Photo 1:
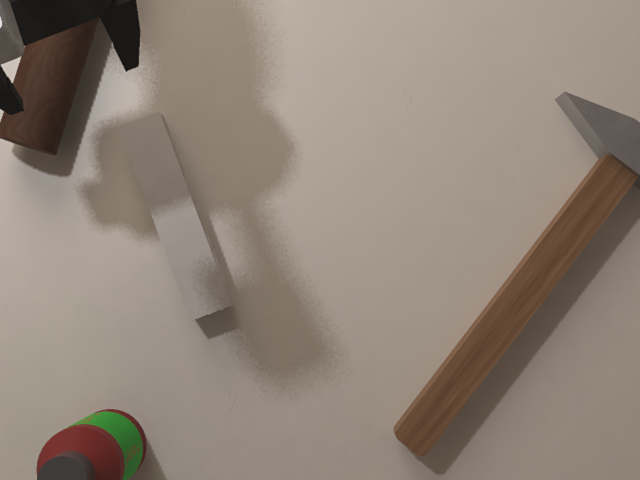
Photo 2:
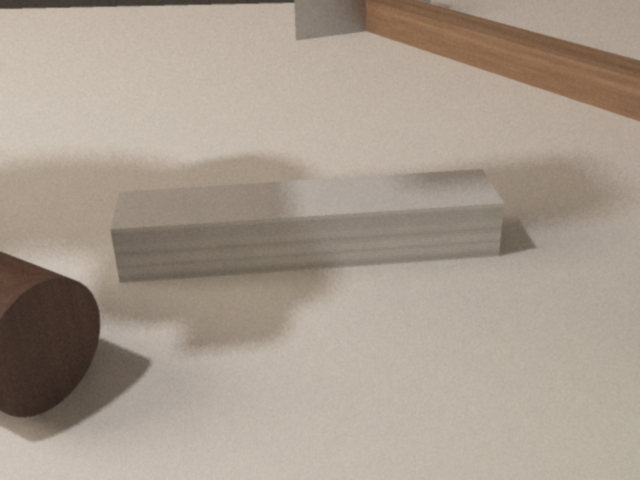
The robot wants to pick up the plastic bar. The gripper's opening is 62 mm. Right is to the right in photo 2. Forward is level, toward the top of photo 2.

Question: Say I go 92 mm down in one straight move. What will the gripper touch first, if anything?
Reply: The rod
